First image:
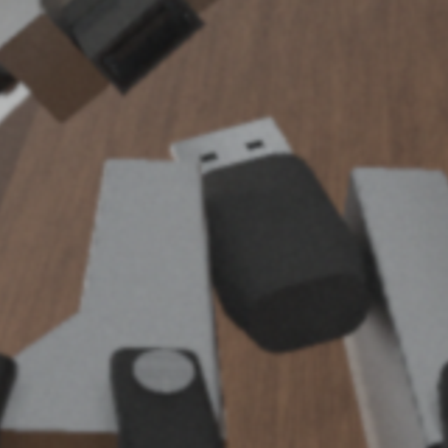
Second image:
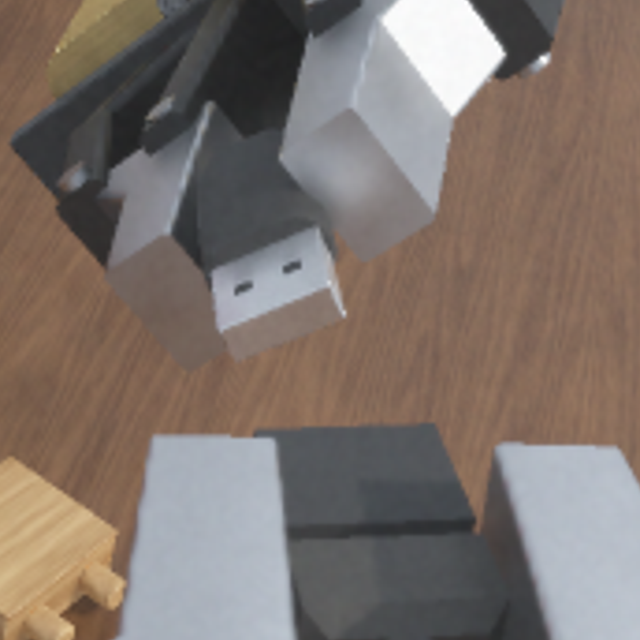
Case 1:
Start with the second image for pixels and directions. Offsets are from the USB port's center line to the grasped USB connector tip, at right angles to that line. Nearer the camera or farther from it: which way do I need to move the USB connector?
Nearer the camera.

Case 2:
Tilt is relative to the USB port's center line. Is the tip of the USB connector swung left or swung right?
It's swung left.

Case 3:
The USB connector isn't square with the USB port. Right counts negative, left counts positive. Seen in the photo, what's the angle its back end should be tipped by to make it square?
4°

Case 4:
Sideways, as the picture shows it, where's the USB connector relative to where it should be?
Too far left

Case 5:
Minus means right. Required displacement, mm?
-1.1 mm
